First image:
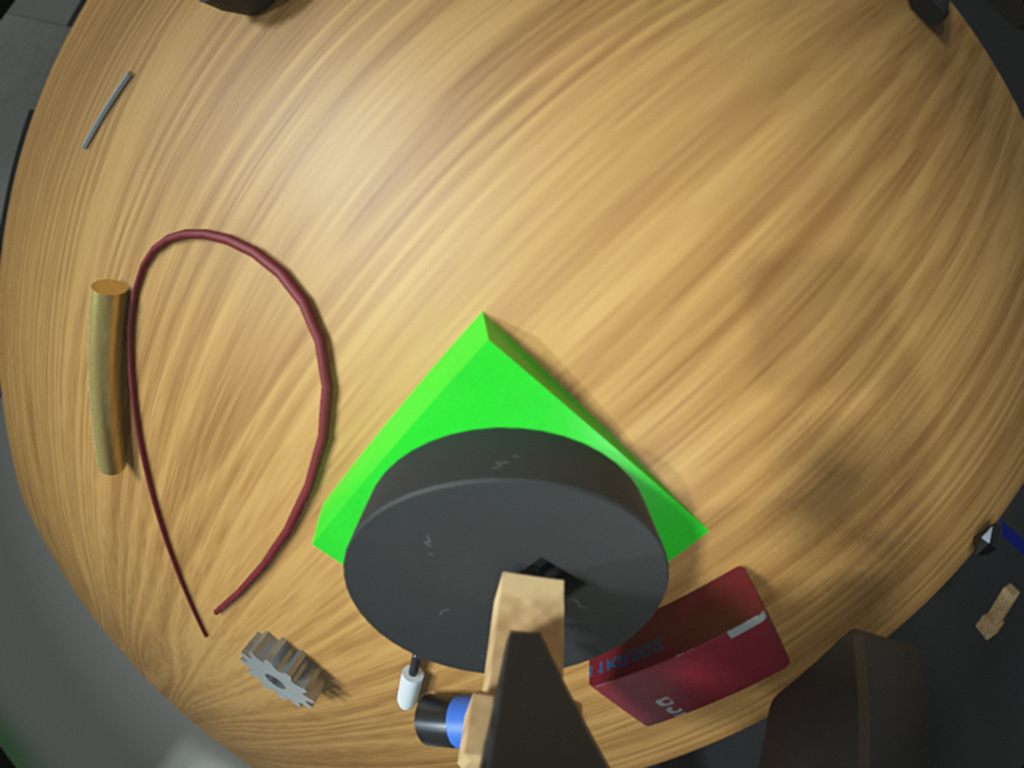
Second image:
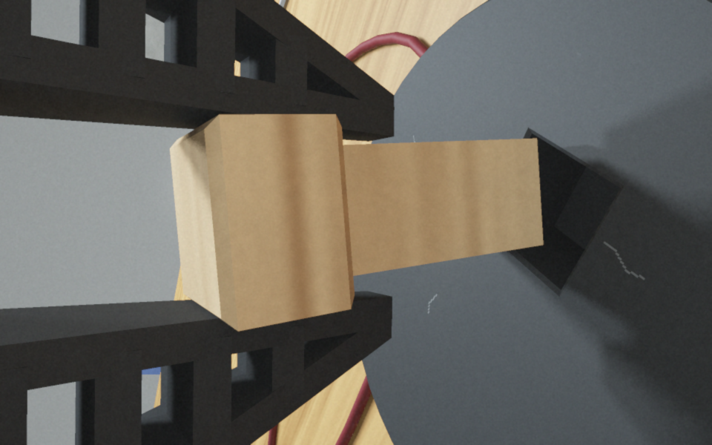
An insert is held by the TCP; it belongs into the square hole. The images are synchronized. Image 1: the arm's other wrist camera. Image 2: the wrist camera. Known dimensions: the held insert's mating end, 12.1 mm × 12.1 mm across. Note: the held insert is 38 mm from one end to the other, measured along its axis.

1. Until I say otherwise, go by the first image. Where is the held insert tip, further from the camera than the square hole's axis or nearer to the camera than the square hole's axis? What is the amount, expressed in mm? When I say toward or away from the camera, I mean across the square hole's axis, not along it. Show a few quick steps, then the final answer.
The first image: tip at x=527, y=590, square hole at x=542, y=587
The second image: tip at x=504, y=193, square hole at x=543, y=209
Let g be the gap along the axis, d the offset away from the first image's camera, and s the offset to the right in the first image
s ≈ -3.1 mm
In the first image it looks 0.4 mm out along the axis: 0.79 g + 0.61 d + 0.01 s = 0.4
In the second image it looks -1.9 mm across the axis (down is positive): 0.96 d - 0.27 s = -1.9
Solving: g = 2.7 mm, d = -2.9 mm
So: 2.9 mm nearer
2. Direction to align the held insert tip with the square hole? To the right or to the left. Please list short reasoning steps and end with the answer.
Tip at x=527, y=590, square hole at x=542, y=587
Gap along the axis ≈ 2.7 mm
Pushed straight in, it lands at x=527, y=580
Its miss has a component of 14.4 px to the left
Scale that way ≈ 4.66 px/mm
Offset = 14.4 / 4.66 = 3.1 mm
So: right
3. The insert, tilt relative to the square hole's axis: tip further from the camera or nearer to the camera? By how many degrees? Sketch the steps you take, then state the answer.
Tip at x=527, y=590
10 mm back along its center line: x=524, y=631
If it were straight, that would be at x=529, y=629
The difference has a component of 2.1 px further from the camera
At about 2.56 px/mm, that's 2.1 / 2.56 = 0.8 mm
Its tail end leans asin(0.8 / 10) = 5° that way, so its tip points nearer to the camera
So: 5° nearer
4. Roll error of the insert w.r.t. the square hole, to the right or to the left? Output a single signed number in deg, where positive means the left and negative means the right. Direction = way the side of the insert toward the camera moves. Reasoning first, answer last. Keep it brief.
Across its tip, its midline runs from x=500, y=586 to x=554, y=593
Matched to the square hole, that would run from x=506, y=579 to x=546, y=600
So it's rolled about 32° to the left
So: 32
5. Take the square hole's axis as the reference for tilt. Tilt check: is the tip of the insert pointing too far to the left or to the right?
right
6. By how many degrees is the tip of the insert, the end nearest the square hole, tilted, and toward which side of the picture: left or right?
5° to the right
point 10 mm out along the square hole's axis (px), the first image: x=544, y=624
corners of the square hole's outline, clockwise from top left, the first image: x=496, y=589, x=541, y=558, x=586, y=584, x=542, y=611
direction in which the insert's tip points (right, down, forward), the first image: [0.07, -0.46, 0.88]
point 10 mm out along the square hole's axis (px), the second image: x=483, y=208
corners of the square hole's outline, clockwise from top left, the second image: x=529, y=132, x=617, y=187, x=558, y=290, x=485, y=226
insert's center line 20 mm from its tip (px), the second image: x=364, y=206
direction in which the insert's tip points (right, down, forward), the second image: [0.88, -0.09, 0.47]
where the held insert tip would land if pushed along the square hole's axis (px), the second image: x=519, y=193
